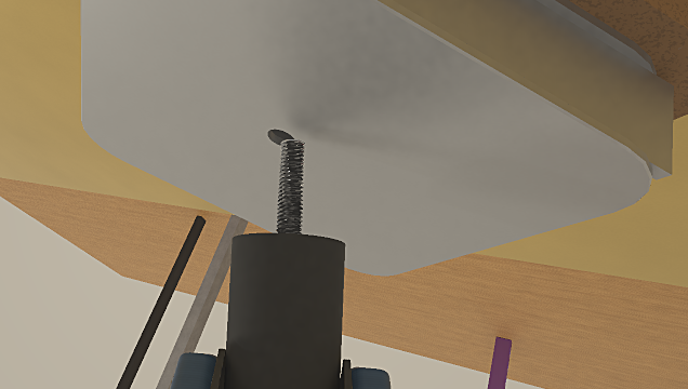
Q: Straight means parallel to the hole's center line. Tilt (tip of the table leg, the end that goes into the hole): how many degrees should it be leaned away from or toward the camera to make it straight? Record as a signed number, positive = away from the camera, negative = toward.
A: 9°
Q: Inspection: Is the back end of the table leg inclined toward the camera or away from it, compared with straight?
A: The back end is inclined 9° away from the camera.
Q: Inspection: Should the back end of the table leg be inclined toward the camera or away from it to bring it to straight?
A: The back end should be inclined 9° toward the camera.
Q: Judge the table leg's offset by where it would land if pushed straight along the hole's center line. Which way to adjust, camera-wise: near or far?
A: Far.
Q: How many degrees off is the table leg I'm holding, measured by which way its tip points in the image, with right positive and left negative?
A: -18°
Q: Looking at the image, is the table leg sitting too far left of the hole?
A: No
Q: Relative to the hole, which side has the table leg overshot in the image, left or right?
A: Right
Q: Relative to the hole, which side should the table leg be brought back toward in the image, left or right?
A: Left
